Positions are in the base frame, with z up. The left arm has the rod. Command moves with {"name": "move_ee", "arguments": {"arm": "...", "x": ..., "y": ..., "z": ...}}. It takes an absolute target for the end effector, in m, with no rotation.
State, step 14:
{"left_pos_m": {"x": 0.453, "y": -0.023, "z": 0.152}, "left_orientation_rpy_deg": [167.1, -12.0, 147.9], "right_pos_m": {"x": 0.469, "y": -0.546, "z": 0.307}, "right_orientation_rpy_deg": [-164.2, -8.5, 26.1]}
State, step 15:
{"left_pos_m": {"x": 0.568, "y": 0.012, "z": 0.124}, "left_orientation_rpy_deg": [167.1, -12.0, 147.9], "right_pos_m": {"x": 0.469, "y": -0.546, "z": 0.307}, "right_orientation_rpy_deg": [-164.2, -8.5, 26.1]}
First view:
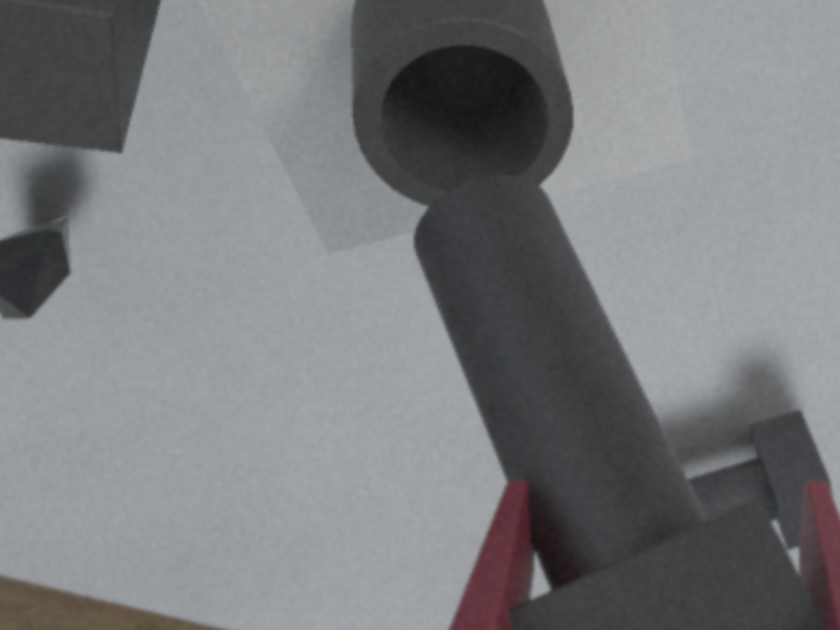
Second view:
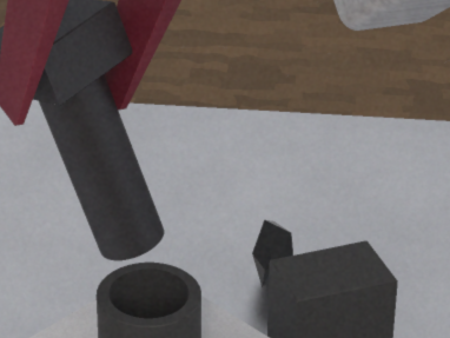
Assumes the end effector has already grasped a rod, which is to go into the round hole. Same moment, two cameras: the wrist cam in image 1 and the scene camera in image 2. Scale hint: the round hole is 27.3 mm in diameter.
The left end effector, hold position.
{"name": "move_ee", "arguments": {"arm": "left", "x": 0.568, "y": 0.012, "z": 0.124}}

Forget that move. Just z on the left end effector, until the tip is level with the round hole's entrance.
{"name": "move_ee", "arguments": {"arm": "left", "x": 0.568, "y": 0.012, "z": 0.107}}
